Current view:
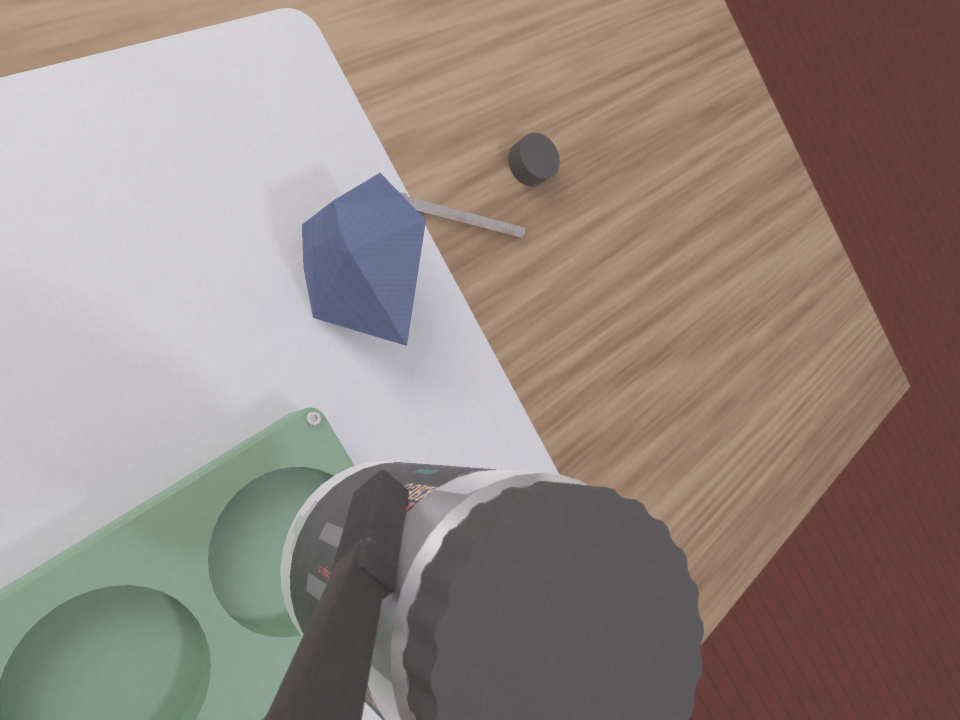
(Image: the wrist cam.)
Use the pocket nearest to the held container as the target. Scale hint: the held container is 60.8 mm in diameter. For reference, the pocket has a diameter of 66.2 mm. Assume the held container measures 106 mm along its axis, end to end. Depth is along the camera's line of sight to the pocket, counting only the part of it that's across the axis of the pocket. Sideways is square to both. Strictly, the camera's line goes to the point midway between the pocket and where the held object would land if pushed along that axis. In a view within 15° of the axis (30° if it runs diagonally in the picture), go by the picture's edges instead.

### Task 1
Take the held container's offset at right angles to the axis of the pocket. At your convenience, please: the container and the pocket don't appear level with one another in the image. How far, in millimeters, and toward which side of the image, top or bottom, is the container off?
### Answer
Toward the top, 4.8 mm

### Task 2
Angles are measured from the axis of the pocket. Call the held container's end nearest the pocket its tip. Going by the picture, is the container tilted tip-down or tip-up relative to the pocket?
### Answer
tip-up

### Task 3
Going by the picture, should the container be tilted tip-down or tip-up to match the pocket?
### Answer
tip-down

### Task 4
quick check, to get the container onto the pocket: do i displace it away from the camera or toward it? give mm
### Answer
toward the camera, 3.3 mm

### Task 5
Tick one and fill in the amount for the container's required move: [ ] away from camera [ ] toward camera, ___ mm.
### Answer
Toward camera, 3.3 mm
